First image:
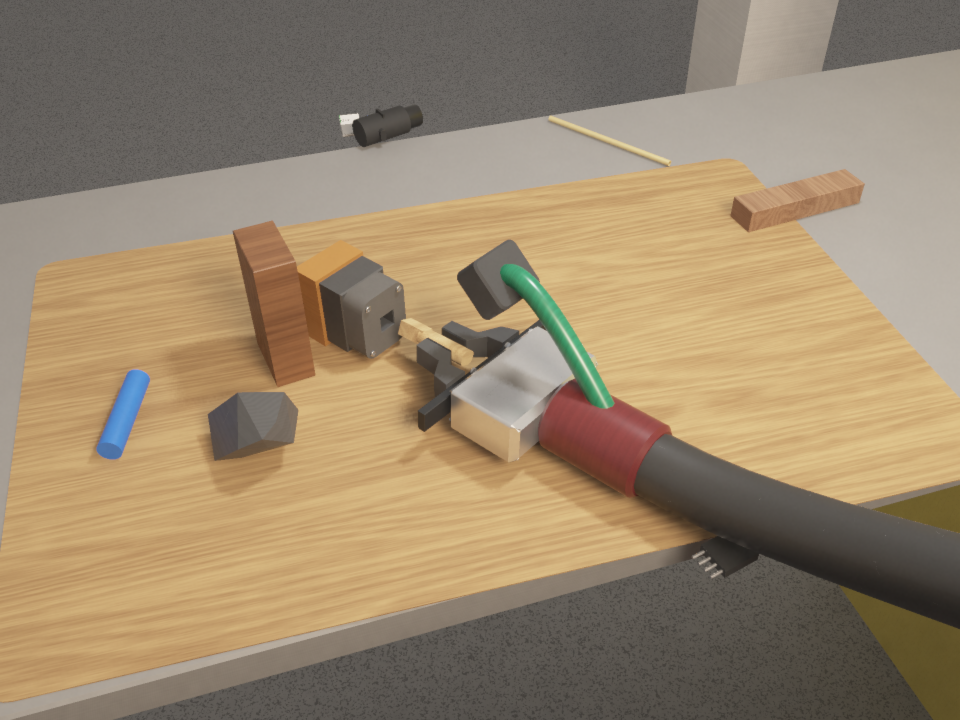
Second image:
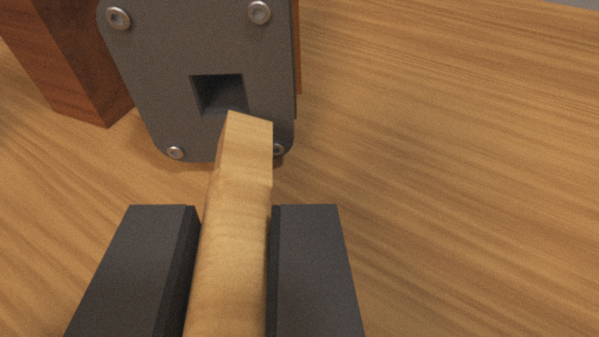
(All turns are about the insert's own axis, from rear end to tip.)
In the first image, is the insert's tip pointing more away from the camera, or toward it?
Away
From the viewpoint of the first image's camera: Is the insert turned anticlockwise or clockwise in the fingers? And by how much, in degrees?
Clockwise, 22 degrees
